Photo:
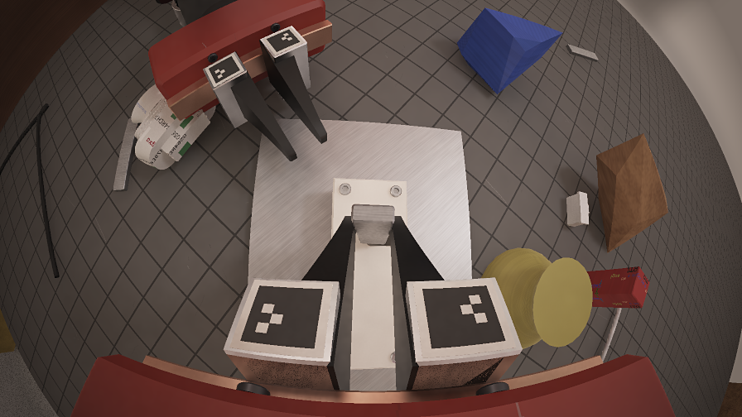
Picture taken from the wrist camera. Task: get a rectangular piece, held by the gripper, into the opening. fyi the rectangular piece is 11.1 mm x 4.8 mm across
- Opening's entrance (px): (381, 238)
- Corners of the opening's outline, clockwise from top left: (366, 231), (395, 231), (395, 245), (366, 245)
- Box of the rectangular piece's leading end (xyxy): [361, 233, 384, 243]
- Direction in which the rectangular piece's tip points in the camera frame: [0.00, 0.23, 0.97]
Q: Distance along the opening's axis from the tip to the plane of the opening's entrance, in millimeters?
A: Hard to tell when looking along the axis: roughly 0 to 3 mm. A side view would settle it.
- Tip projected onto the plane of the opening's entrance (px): (372, 238)
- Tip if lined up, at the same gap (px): (381, 238)
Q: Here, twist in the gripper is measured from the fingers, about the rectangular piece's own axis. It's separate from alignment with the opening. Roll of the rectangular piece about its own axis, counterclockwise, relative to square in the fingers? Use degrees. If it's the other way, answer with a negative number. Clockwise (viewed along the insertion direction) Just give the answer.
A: -2
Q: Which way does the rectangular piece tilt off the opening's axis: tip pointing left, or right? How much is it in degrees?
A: Right, 8 degrees
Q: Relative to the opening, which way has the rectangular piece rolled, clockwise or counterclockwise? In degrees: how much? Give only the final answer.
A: Clockwise, 2 degrees
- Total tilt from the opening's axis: 8 degrees
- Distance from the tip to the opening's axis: 4 mm
